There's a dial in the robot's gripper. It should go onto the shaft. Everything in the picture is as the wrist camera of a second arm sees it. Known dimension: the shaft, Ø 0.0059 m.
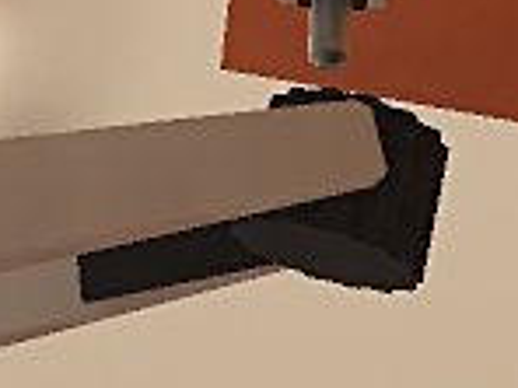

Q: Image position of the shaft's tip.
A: (328, 66)
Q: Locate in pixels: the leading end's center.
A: (357, 129)
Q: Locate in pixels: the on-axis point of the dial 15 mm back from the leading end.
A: (329, 237)
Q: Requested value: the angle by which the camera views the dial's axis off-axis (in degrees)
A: 69.6 deg
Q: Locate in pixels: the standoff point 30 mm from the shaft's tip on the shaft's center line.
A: (315, 295)
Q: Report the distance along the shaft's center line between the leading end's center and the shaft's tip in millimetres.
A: 8.1 mm
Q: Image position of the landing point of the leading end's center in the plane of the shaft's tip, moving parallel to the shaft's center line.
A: (359, 72)
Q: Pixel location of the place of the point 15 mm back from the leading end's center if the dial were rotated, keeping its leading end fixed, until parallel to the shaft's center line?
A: (352, 243)
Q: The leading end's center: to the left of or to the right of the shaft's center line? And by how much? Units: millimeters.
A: Right, 4.4 mm
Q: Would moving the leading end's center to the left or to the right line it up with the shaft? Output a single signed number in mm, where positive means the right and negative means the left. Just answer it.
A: -4.4
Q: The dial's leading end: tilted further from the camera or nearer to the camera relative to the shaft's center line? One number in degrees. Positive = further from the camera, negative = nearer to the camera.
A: 4.0
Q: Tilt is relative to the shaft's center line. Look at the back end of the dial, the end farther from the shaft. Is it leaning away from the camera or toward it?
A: Toward it
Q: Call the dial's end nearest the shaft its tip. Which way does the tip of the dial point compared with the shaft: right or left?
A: Right
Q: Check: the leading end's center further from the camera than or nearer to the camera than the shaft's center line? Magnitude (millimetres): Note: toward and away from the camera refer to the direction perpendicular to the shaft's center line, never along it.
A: Further, 1.6 mm
